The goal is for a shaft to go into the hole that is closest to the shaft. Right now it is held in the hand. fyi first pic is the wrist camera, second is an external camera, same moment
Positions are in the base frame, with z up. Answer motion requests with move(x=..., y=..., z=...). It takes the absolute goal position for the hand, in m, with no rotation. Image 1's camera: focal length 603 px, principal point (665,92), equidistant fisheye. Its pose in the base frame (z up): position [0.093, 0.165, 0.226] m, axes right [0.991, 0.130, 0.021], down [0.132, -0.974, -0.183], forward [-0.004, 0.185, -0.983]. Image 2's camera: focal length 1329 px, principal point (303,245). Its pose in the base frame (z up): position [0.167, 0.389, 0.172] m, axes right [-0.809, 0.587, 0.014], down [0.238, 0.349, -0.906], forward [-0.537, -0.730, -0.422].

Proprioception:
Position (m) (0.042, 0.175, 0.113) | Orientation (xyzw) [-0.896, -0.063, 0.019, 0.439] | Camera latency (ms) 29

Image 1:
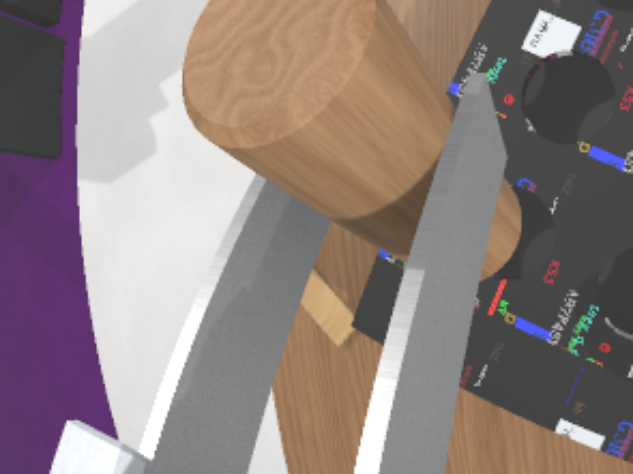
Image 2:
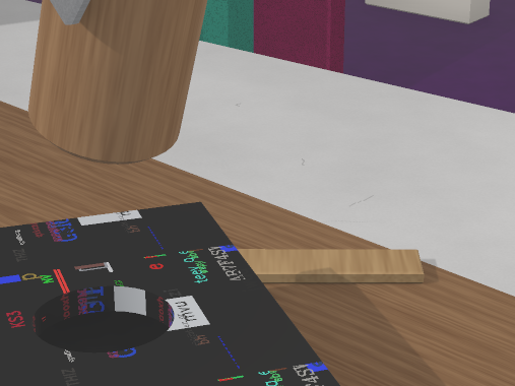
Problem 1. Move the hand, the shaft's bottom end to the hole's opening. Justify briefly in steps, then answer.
Now at (0.042, 0.175, 0.113)
Move by (0.001, -0.004, -0.047)
x: 0.042 + 0.001 = 0.043
y: 0.175 - 0.004 = 0.171
z: 0.113 - 0.047 = 0.066
Final answer: move(x=0.043, y=0.171, z=0.066)
